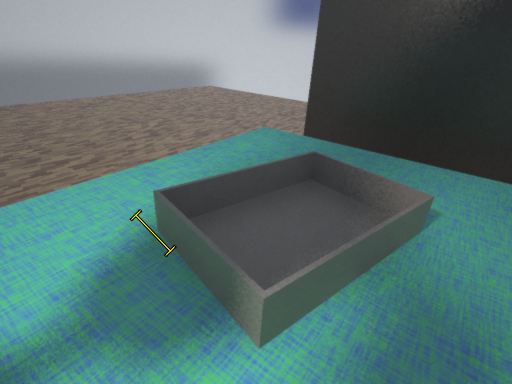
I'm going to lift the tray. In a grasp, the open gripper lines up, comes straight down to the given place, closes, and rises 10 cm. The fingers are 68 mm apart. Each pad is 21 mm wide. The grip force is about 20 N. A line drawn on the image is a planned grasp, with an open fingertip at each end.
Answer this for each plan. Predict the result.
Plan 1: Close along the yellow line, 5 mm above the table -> A finger hits the tray on the way in.
